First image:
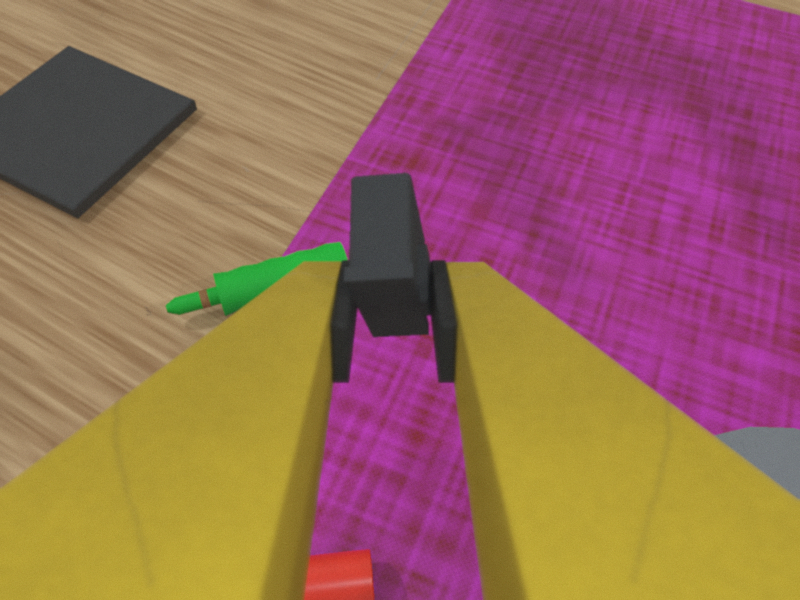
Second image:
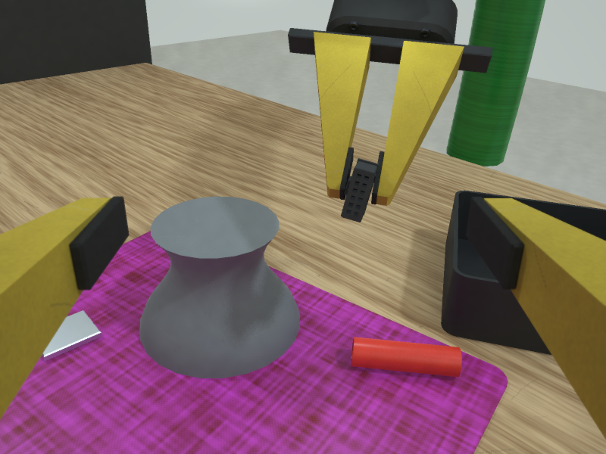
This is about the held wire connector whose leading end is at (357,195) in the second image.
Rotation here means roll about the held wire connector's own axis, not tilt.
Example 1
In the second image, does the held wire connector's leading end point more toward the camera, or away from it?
toward
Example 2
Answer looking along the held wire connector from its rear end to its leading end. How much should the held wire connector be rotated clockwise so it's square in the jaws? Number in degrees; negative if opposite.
8.0
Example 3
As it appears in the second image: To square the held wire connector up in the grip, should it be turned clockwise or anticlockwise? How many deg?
anticlockwise, 8.0 degrees
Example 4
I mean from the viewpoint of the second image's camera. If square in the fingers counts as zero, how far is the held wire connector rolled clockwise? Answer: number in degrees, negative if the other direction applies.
8.0
